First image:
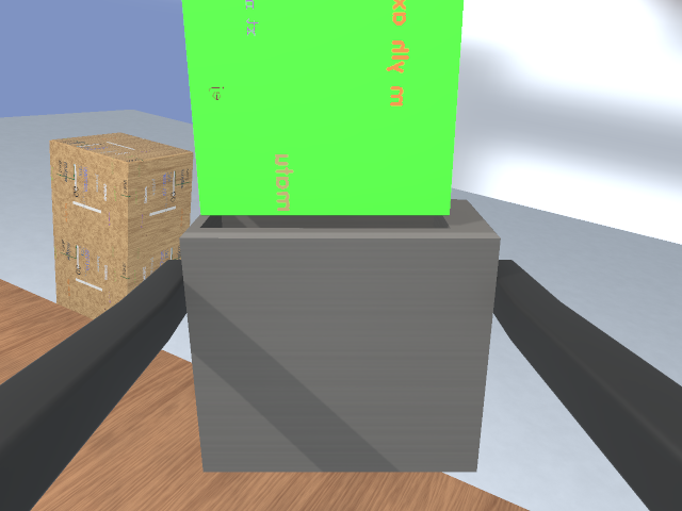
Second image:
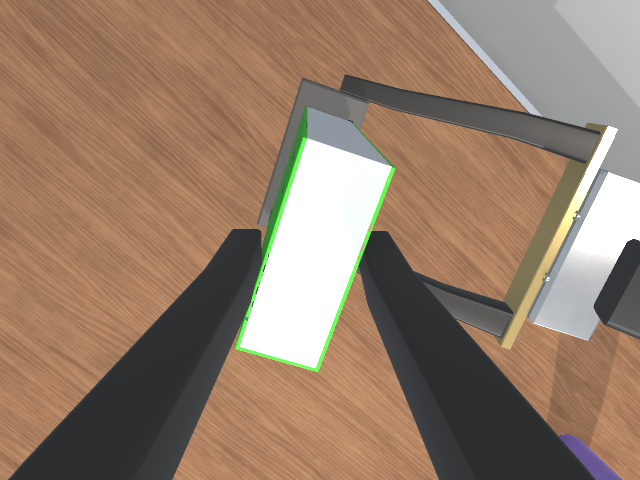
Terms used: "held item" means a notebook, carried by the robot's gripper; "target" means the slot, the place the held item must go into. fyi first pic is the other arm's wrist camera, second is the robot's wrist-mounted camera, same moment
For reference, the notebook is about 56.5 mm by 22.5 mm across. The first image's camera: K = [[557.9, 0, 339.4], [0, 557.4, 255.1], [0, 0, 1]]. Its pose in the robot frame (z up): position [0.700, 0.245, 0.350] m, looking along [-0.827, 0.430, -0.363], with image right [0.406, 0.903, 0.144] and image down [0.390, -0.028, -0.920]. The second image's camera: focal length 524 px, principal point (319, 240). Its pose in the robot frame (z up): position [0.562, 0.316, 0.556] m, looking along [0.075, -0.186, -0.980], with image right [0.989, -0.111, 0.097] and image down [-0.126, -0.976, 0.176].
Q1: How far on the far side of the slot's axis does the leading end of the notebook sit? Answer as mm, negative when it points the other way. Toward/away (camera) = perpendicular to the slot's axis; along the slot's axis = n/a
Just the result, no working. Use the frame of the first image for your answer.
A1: 0

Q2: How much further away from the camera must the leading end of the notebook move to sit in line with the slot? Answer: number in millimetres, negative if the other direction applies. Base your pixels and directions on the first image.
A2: 0
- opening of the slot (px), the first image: (326, 214)
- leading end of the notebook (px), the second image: (309, 173)
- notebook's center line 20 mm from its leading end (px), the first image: (325, 120)
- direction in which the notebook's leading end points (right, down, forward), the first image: [0.00, 0.94, 0.34]
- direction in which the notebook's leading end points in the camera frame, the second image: [-0.02, -0.30, 0.95]

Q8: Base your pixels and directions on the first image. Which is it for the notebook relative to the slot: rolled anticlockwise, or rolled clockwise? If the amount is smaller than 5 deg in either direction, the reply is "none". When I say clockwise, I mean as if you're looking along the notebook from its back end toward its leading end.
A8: none

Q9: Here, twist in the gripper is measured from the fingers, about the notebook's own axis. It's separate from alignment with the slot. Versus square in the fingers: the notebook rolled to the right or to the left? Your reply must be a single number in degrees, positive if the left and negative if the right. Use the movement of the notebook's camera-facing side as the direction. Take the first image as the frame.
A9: 17
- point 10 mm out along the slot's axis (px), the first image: (326, 174)
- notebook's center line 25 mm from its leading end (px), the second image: (309, 184)
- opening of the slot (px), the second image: (309, 172)
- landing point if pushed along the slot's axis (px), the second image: (309, 172)
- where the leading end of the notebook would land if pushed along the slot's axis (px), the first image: (326, 214)
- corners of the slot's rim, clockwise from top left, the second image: (304, 104), (353, 121), (313, 235), (268, 221)
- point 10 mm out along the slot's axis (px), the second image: (309, 176)
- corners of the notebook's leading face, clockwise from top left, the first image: (220, 193), (434, 192), (449, 215), (200, 215)
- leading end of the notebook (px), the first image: (326, 203)
